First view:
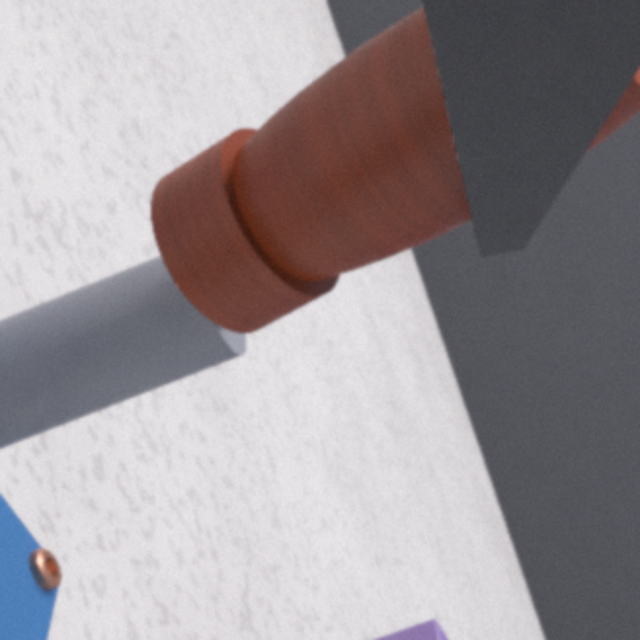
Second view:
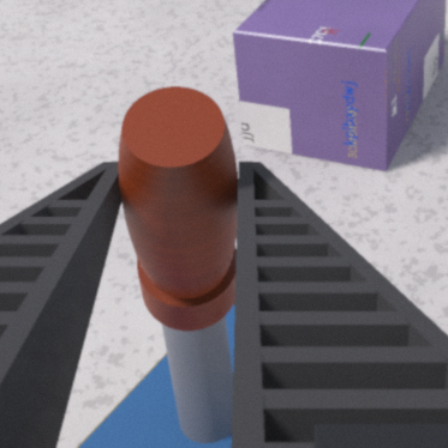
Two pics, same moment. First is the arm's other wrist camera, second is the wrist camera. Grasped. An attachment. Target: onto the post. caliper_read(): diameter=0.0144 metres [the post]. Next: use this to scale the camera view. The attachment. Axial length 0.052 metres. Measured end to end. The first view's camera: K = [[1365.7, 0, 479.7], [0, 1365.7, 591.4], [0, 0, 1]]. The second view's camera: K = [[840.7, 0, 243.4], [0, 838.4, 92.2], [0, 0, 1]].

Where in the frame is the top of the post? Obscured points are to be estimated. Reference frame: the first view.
(219, 298)

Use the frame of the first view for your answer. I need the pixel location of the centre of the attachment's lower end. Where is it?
(213, 253)

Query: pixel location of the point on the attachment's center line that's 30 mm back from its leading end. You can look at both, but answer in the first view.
(432, 125)

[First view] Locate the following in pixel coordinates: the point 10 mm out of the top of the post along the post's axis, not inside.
(295, 268)

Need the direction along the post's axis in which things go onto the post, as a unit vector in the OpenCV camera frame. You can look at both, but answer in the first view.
[-0.93, 0.33, 0.15]

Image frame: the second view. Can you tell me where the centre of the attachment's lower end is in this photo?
(190, 286)

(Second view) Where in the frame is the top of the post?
(184, 260)

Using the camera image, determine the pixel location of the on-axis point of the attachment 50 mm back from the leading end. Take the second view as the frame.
(174, 132)

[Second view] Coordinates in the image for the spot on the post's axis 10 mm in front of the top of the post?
(178, 223)

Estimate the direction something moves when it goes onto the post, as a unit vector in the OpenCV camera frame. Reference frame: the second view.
[0.08, 0.86, 0.50]

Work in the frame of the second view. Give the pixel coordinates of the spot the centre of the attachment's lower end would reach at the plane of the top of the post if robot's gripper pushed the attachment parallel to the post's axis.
(192, 303)

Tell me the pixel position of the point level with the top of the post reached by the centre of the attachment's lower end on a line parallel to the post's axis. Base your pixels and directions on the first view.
(176, 268)

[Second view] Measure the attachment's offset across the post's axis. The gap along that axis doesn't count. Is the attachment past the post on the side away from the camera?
No

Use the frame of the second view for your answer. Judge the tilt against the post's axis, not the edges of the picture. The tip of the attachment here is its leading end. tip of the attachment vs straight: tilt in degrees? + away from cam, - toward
+20.2°

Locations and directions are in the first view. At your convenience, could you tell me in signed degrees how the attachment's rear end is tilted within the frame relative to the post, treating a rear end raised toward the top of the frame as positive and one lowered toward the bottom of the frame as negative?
+6.5°

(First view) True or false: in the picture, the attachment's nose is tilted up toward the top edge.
False

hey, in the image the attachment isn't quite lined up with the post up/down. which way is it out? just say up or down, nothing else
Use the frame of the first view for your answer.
up

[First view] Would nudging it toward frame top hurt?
Yes
